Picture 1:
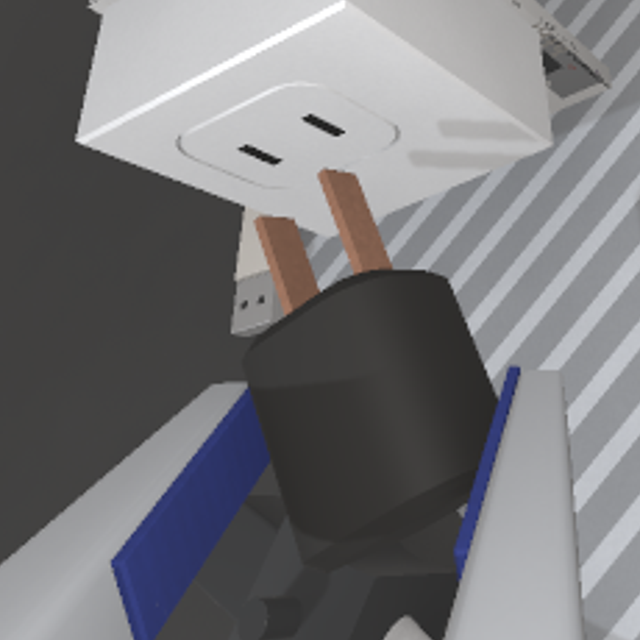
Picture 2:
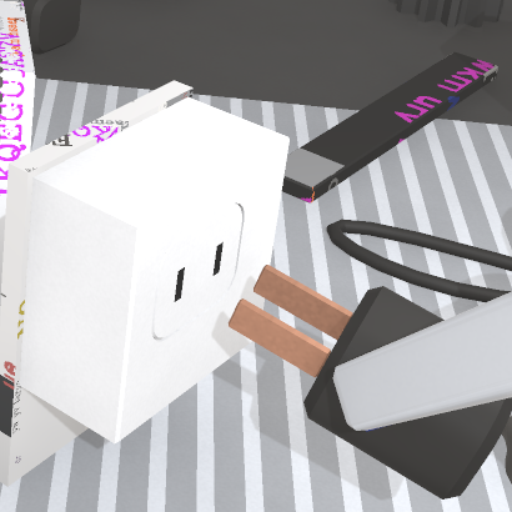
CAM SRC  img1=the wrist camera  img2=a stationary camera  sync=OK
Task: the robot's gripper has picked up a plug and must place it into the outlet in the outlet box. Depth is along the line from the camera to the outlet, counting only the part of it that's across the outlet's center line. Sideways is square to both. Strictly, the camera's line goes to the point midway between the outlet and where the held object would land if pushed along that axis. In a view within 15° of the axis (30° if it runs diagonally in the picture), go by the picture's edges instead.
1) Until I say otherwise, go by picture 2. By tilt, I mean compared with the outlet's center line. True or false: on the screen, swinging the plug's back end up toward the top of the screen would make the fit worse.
False
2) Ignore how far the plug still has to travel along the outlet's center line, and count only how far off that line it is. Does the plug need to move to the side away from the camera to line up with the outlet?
No
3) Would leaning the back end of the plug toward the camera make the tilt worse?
No
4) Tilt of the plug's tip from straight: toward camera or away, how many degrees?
Toward, 19°
